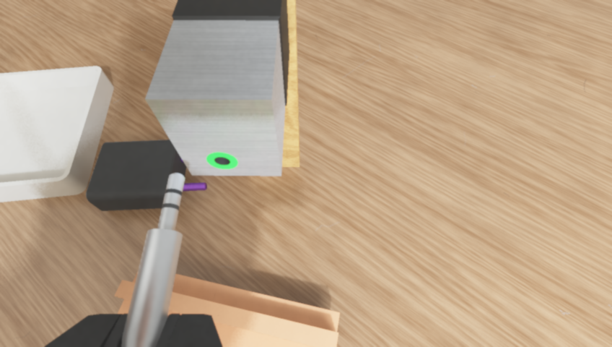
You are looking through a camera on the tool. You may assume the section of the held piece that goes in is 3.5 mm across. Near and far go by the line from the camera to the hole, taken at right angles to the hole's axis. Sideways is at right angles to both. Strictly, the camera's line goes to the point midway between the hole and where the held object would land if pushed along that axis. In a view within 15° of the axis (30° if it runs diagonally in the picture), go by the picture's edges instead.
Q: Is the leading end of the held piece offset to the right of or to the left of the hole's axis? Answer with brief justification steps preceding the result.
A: Tip at (177, 175), hole at (222, 161)
Gap along the axis ≈ 8.6 mm
Pushed straight in, it lands at (185, 145)
Its miss has a component of 39.7 px to the left
Scale that way ≈ 4.09 px/mm
Offset = 39.7 / 4.09 = 9.7 mm
So: Left

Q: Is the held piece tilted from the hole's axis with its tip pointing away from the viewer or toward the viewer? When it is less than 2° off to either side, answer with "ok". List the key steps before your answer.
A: If it were straight, the held piece would be seen about 62° from end-on
It's seen about 65° from end-on
Its tail end leans 65 - 62 = 3° away from the viewer, so its tip points toward the viewer
So: Toward

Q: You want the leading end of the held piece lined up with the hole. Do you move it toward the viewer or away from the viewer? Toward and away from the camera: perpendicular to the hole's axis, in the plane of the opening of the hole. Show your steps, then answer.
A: Tip at (177, 175), hole at (222, 161)
Gap along the axis ≈ 8.6 mm
Pushed straight in, it lands at (185, 145)
Its miss has a component of 7.6 px toward the viewer
Scale that way ≈ 2.08 px/mm
Offset = 7.6 / 2.08 = 3.7 mm
So: Away

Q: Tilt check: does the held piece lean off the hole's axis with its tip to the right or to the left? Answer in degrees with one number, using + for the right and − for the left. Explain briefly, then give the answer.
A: Tip at (177, 175)
30 mm back along its center line: (148, 316)
If it were straight, that would be at (142, 315)
The difference has a component of 5.1 px to the right
At about 5.82 px/mm, that's 5.1 / 5.82 = 0.9 mm
Its tail end leans asin(0.9 / 30) = 2° that way, so its tip points to the left
So: -2

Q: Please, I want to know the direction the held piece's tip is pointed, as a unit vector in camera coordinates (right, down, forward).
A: [0.00, -0.89, 0.46]
